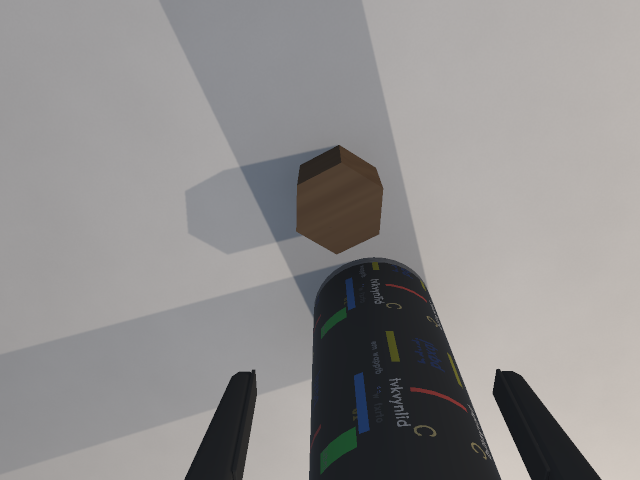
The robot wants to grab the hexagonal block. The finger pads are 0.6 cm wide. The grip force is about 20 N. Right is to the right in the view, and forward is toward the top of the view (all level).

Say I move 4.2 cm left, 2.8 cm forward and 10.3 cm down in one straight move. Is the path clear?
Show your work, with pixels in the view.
Path of the gripper's tip: (375, 381) to (234, 129)
Height above the table: 12.0 cm to 1.7 cm
Nothing is in the way.
Answer: Yes
